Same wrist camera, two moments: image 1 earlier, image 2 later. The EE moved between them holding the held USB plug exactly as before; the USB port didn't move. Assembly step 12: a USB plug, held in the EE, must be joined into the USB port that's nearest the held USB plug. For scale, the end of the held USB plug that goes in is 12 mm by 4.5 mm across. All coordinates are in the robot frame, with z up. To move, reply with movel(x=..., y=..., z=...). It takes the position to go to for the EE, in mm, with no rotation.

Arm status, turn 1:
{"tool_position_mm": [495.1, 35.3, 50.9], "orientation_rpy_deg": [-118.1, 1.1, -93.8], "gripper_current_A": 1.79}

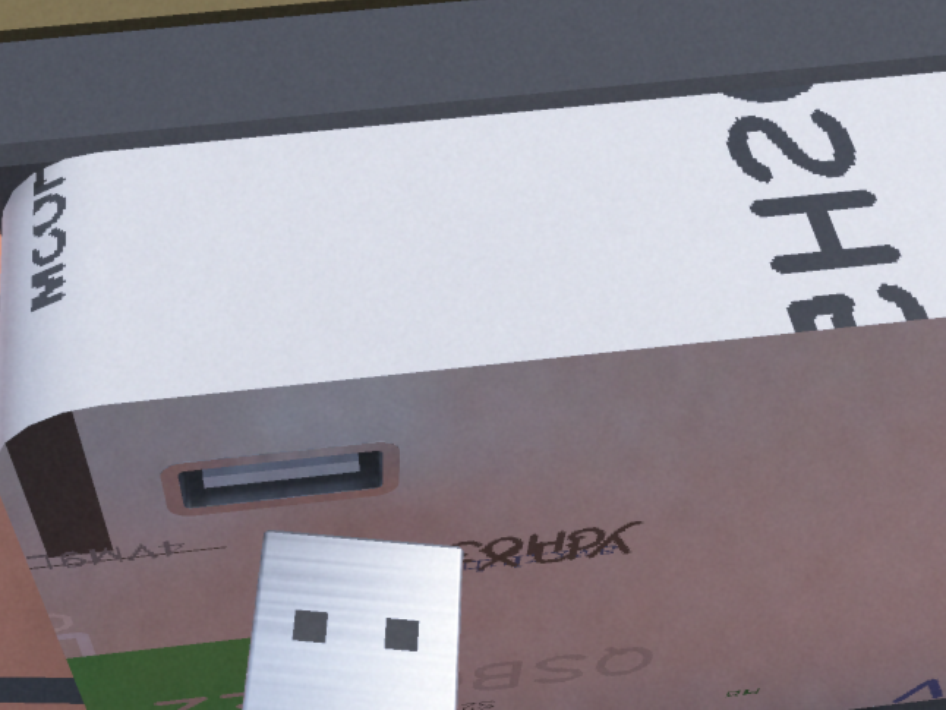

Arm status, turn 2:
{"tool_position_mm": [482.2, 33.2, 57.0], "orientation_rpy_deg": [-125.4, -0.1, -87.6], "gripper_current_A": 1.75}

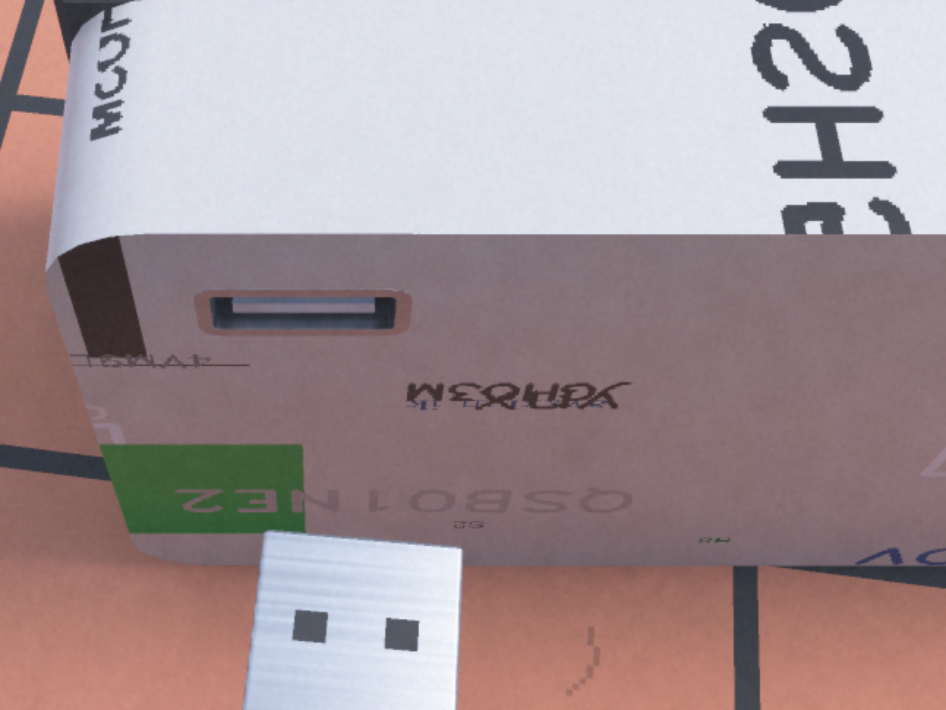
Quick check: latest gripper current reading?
1.75 A

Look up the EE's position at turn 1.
[495.1, 35.3, 50.9]
